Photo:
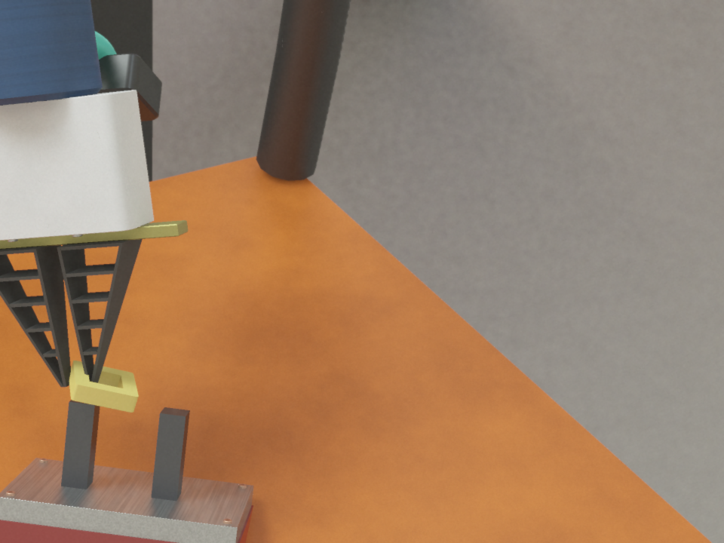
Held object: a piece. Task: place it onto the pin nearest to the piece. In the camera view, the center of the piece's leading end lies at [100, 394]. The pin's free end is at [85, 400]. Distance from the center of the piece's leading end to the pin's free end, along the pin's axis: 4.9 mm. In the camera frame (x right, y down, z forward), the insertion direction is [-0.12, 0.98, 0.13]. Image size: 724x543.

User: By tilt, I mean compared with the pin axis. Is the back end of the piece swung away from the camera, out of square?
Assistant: No

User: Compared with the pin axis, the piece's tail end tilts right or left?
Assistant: right

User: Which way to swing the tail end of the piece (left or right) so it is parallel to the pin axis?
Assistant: left

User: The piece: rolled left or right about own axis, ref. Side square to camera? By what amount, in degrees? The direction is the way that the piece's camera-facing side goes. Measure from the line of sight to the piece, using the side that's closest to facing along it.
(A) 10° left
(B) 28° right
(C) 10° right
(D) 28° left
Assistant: C

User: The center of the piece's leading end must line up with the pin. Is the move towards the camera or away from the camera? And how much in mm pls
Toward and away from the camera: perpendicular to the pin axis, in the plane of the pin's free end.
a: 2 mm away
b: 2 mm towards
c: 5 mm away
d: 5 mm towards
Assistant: c

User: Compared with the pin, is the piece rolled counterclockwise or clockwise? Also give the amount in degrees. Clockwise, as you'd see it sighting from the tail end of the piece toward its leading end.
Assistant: counterclockwise, 18°

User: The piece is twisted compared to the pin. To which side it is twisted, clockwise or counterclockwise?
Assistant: Counterclockwise

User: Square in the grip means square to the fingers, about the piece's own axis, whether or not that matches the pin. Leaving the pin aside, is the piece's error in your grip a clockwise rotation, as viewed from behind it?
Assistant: No

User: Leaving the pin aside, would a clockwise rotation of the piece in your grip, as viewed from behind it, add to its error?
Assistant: No

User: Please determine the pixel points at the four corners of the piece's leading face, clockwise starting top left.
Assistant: [68, 375], [128, 388], [133, 413], [70, 400]

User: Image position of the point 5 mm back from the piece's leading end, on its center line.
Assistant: [103, 385]

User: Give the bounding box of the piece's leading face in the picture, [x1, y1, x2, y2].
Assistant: [68, 375, 133, 413]

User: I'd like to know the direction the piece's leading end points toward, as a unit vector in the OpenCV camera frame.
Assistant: [-0.32, 0.92, 0.23]

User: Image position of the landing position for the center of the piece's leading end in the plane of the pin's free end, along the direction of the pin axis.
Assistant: [99, 403]
